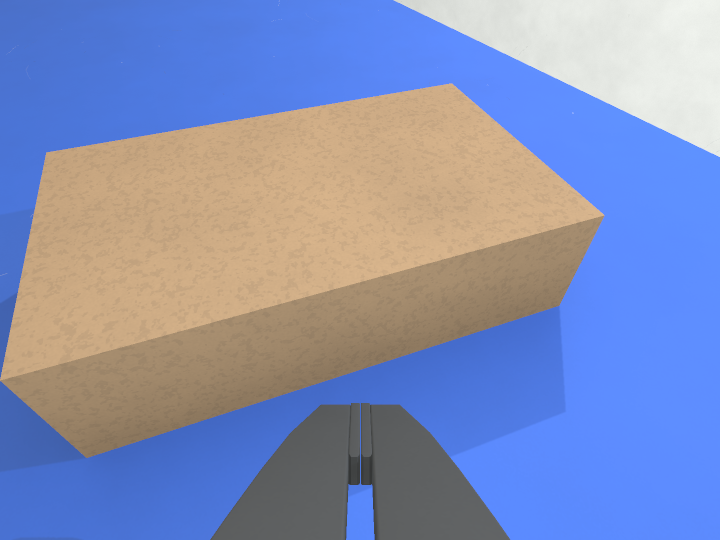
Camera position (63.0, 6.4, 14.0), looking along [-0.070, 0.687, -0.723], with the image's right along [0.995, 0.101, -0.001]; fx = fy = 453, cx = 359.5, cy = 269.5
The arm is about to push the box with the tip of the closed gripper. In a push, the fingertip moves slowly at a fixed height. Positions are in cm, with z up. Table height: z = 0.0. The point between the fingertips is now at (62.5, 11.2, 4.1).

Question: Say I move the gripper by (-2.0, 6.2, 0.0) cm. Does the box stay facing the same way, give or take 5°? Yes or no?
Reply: Yes
